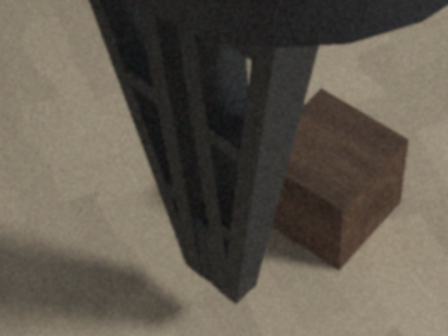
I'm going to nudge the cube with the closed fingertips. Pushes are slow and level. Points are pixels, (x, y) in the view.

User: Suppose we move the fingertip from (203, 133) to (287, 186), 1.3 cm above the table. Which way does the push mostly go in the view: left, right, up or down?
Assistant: right

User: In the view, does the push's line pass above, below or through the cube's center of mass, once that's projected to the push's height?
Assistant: Below it

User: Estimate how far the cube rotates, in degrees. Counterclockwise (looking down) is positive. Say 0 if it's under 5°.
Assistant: 33
